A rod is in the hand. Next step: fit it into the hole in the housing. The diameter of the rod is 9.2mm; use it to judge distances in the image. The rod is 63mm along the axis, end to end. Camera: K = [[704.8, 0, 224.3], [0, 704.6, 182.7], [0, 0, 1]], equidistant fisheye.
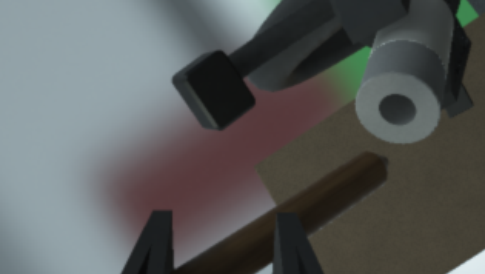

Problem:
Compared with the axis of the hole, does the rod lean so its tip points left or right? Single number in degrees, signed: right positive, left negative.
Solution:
28

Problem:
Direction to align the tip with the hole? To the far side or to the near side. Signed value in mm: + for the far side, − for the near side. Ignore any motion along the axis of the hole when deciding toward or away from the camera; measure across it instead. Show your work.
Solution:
Tip at (385, 160), hole at (397, 109)
Gap along the axis ≈ 17.9 mm
Pushed straight in, it lands at (396, 116)
Its miss has a component of 6.8 px to the far side
Scale that way ≈ 3.16 px/mm
Offset = 6.8 / 3.16 = 2.2 mm
So: -2.2

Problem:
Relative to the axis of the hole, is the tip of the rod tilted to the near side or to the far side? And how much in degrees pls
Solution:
far side, 3 degrees
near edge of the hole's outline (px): (401, 94)
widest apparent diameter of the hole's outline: 38 px
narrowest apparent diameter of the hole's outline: 31 px
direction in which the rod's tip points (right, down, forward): [0.73, -0.41, 0.54]
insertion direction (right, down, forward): [0.33, -0.65, 0.69]
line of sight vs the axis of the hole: 36 degrees
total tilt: 28 degrees
